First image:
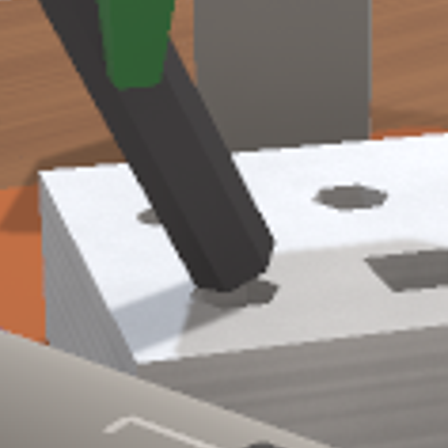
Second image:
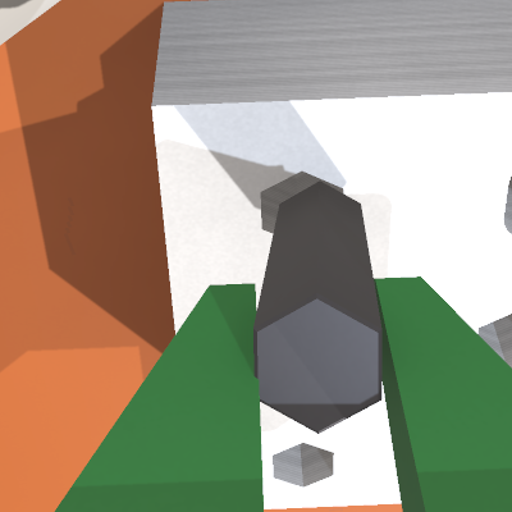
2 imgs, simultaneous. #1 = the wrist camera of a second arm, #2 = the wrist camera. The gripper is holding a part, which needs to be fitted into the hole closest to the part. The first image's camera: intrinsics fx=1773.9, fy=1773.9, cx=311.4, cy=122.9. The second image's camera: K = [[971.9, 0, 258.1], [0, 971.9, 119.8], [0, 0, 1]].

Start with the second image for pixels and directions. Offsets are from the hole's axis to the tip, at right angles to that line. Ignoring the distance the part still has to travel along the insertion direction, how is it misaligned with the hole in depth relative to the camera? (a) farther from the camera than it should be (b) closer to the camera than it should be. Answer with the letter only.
a

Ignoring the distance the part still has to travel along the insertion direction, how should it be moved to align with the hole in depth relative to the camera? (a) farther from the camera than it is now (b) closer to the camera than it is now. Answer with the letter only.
b

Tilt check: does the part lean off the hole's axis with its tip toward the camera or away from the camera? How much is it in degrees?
away, 26°

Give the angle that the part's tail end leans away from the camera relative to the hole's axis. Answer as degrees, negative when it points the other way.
-26
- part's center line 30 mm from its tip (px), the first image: (156, 116)

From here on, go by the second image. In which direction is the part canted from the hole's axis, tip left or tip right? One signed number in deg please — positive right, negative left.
2

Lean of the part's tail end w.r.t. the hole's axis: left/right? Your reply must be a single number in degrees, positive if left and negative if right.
2
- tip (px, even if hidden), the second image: (320, 225)
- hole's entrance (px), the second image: (302, 209)
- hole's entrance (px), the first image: (235, 291)
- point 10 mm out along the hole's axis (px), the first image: (234, 232)
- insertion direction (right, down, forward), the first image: [0.00, 0.96, 0.29]
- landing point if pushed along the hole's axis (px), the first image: (236, 284)

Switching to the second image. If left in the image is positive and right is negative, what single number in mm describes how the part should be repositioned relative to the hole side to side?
+3 mm

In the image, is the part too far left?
No
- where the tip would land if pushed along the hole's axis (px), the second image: (318, 213)
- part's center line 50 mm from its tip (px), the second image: (318, 339)
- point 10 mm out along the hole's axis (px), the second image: (306, 250)
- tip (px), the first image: (236, 266)
